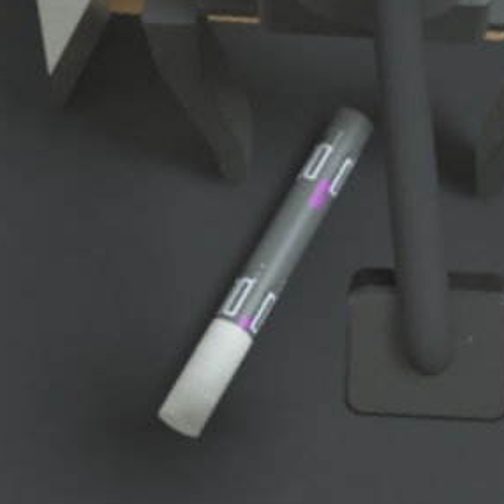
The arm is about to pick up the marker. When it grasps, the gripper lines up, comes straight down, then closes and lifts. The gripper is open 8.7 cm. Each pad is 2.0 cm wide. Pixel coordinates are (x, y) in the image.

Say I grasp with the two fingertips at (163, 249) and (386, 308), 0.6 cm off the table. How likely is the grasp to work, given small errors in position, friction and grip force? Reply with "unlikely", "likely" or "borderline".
likely
